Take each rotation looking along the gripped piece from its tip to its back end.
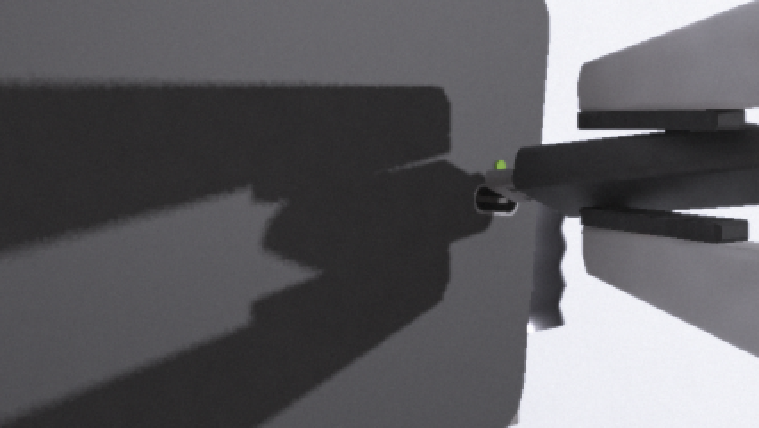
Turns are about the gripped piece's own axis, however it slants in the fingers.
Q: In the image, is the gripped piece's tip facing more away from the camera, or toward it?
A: away
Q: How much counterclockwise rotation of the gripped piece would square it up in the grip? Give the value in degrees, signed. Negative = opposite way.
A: -23.1
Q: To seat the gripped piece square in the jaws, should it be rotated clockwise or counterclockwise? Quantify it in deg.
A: clockwise, 23.1 degrees
